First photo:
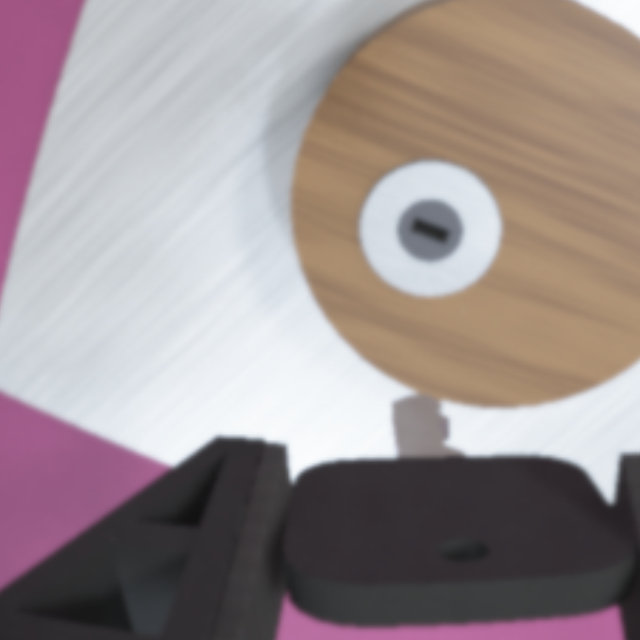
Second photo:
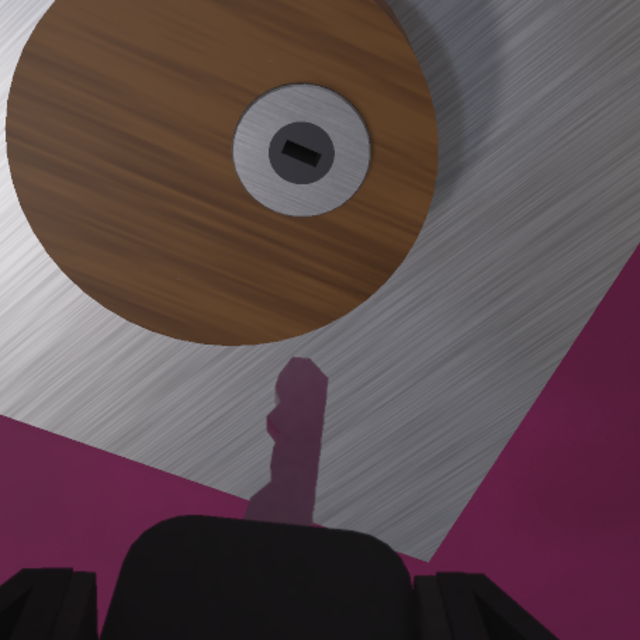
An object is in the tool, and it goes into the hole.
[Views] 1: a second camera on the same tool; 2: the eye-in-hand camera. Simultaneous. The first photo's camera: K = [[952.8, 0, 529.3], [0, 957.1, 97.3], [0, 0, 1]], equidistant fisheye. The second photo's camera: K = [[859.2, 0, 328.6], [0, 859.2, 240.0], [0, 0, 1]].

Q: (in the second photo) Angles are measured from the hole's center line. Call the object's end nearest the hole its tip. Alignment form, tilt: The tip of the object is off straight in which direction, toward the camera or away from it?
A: The tip is off straight by 12° toward the camera.

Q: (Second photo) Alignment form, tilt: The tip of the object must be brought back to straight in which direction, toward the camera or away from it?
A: The tip must be brought back 12° away from the camera.

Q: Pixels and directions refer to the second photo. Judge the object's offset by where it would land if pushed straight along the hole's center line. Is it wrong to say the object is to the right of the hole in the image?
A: No

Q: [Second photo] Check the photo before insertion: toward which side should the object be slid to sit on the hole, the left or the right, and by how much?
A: The left, 1.9 mm

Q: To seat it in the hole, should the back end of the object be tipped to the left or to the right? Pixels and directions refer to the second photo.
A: right

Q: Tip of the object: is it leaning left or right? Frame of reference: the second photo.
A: Right.

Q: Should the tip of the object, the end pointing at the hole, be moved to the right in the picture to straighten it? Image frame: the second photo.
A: No

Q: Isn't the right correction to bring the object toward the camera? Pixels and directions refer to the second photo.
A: Yes

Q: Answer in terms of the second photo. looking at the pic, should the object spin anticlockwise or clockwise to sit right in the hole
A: clockwise

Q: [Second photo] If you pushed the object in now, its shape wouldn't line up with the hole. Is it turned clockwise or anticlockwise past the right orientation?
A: It's turned anticlockwise past it.
